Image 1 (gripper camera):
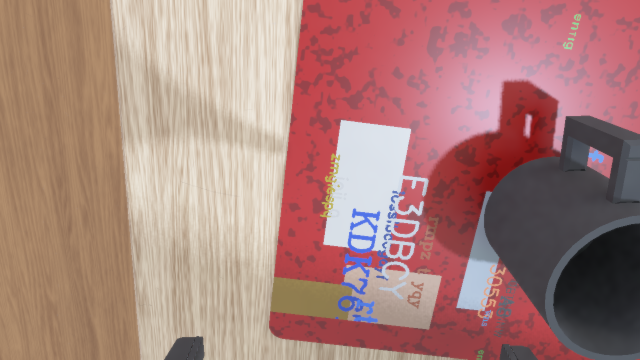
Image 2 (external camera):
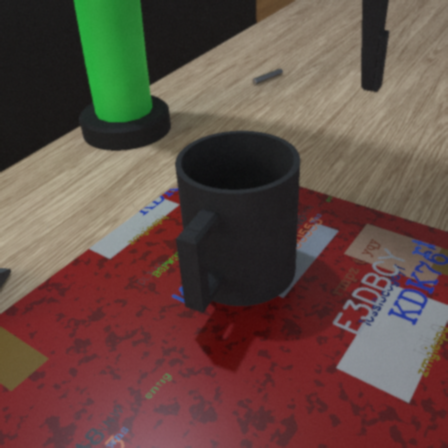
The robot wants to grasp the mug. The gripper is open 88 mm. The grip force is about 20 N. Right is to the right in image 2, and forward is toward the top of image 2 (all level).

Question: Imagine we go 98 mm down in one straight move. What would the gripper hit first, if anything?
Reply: Nothing
